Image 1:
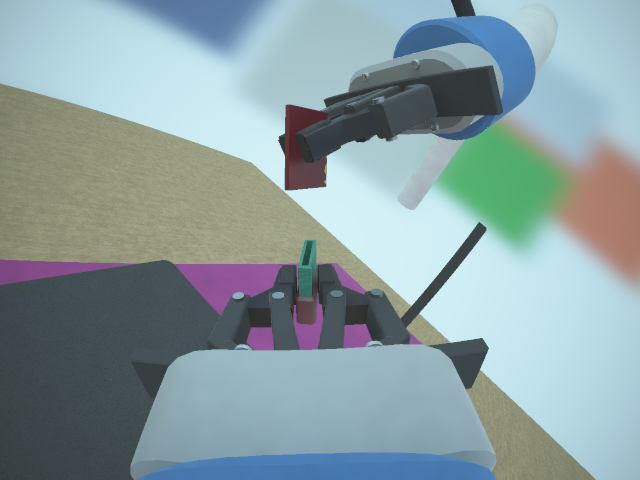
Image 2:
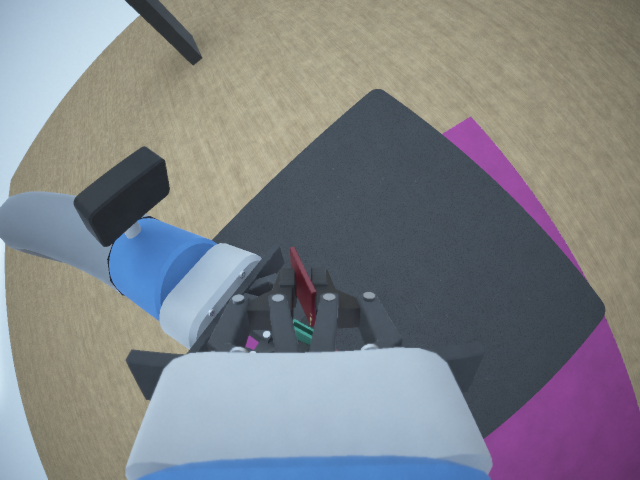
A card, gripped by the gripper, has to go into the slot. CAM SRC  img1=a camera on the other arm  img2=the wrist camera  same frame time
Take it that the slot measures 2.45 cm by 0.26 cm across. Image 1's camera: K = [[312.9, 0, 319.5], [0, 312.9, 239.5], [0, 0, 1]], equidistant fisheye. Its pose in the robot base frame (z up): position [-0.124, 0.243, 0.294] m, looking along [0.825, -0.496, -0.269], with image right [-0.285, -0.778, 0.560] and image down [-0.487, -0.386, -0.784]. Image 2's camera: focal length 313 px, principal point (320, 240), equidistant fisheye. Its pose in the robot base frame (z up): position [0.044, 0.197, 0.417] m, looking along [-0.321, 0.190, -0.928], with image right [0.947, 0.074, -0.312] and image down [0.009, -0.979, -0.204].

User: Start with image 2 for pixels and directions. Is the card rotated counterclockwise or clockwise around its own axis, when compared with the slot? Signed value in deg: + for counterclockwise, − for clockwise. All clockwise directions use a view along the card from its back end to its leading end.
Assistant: -33
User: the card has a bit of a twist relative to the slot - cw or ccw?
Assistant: cw
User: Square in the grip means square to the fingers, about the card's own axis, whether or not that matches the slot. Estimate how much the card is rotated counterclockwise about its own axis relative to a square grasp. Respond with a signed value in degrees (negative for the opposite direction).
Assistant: 21
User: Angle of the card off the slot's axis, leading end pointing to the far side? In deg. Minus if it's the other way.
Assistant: 7
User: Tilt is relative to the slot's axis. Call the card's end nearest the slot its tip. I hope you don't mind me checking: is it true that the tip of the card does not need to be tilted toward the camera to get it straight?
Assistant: No
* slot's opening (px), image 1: (307, 252)
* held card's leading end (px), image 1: (307, 188)
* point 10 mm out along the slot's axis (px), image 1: (307, 230)
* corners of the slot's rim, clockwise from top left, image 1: (307, 240), (313, 241), (308, 265), (301, 265)
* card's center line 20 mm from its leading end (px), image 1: (307, 138)
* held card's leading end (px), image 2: (303, 305)
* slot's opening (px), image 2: (310, 332)
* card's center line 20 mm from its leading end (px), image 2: (302, 284)
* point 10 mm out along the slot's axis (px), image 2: (308, 323)
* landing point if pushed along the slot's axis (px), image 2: (310, 333)
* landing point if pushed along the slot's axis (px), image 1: (308, 252)
